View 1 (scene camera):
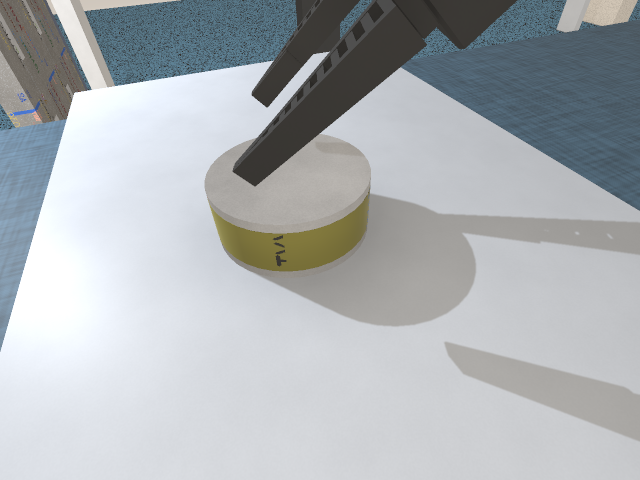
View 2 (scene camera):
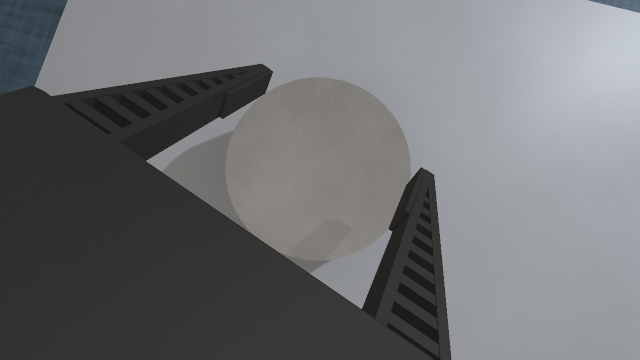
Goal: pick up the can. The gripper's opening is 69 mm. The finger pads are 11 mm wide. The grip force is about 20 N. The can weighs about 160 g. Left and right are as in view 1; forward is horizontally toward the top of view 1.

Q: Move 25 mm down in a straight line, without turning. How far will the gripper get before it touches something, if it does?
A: About 19 mm
